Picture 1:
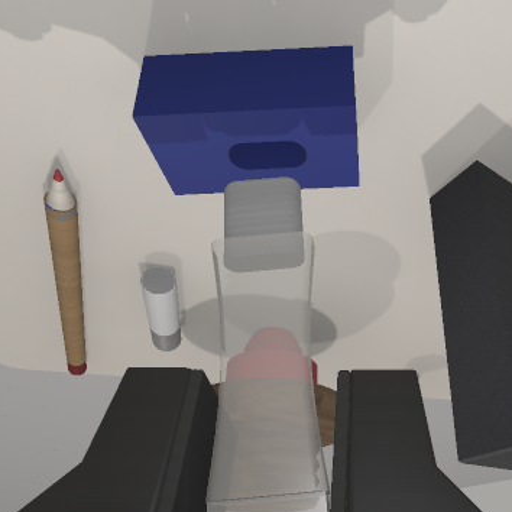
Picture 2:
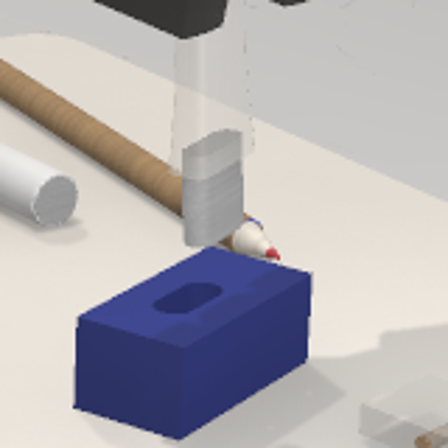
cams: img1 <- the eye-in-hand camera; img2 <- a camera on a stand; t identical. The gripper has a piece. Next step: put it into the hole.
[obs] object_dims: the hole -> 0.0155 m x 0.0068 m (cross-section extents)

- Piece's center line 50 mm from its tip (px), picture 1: (269, 467)
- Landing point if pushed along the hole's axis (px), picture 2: (209, 305)
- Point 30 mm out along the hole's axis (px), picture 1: (261, 286)
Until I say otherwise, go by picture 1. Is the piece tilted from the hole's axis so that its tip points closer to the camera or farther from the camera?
Closer
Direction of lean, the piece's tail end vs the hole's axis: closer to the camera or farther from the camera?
Farther
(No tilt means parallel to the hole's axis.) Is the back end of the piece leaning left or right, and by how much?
Right, 3.5°
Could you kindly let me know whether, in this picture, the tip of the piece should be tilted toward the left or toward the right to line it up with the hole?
The tip should be tilted toward the right.
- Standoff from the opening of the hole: 12.2 mm
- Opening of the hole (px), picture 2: (188, 297)
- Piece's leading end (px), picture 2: (213, 234)
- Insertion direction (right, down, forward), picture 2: [-0.04, 0.94, 0.34]
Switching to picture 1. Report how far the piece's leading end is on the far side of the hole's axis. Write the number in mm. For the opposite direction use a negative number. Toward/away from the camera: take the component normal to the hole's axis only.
-4.4
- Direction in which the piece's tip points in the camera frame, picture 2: [0.02, 0.93, 0.36]
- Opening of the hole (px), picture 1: (267, 155)
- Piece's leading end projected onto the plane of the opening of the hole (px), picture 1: (265, 137)
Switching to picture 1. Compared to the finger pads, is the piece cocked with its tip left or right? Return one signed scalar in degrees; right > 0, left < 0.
-6.1
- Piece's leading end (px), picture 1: (262, 188)
